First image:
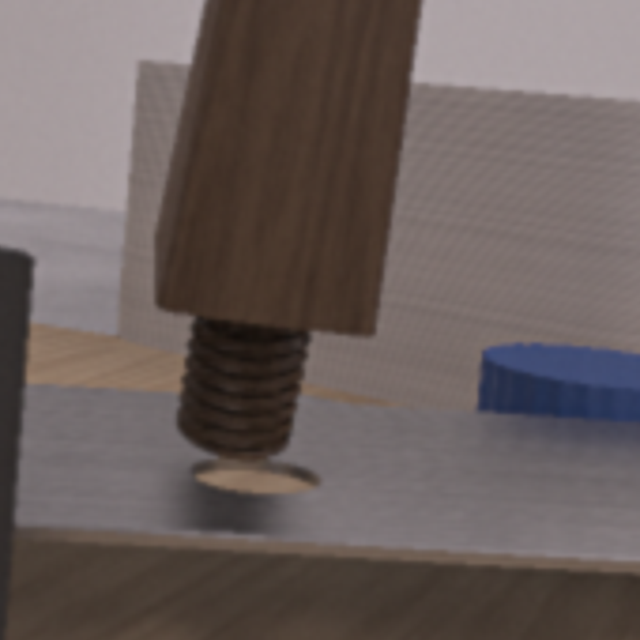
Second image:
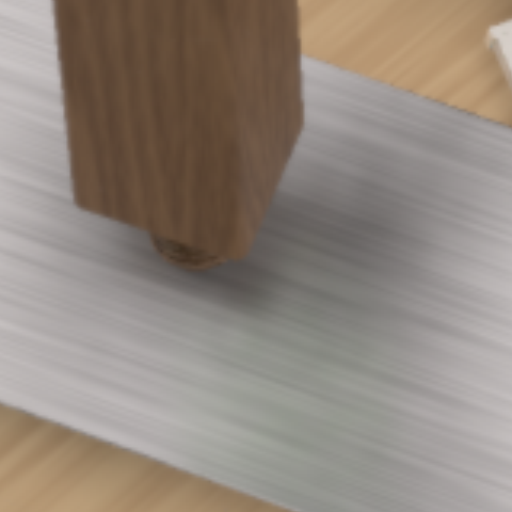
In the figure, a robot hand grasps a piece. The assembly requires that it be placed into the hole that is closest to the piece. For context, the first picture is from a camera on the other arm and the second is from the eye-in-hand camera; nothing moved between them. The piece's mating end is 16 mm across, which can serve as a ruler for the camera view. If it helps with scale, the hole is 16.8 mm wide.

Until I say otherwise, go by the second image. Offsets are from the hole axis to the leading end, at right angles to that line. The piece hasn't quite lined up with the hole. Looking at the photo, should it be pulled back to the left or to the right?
It should be pulled back to the right.

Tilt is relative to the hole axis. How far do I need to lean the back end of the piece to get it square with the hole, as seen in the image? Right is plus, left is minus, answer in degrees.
-6°

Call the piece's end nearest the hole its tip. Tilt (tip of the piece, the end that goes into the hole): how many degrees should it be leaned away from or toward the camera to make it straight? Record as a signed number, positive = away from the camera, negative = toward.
14°

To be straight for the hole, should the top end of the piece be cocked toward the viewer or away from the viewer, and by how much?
Toward the viewer, 14°

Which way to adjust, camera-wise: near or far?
Far.

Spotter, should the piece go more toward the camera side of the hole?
No
